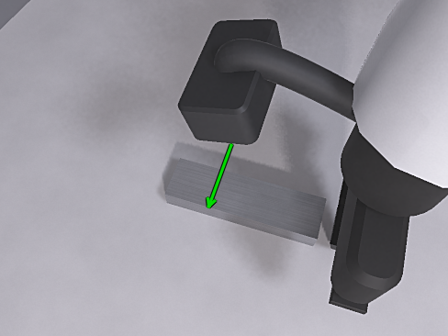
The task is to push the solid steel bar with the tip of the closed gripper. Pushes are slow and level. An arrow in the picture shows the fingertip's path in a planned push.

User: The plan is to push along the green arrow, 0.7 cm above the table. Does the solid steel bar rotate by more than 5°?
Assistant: Yes
